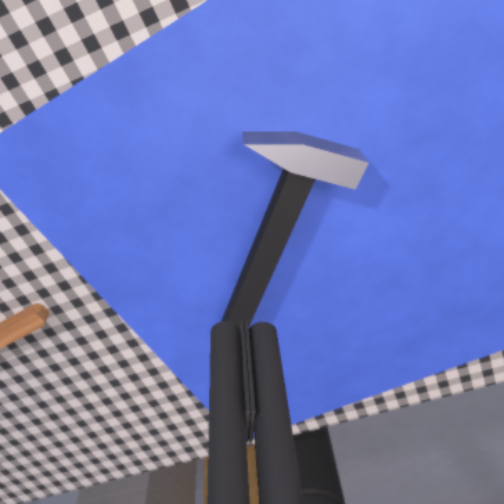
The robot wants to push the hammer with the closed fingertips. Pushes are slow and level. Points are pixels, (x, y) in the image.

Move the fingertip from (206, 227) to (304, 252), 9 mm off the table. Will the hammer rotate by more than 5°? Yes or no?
Yes
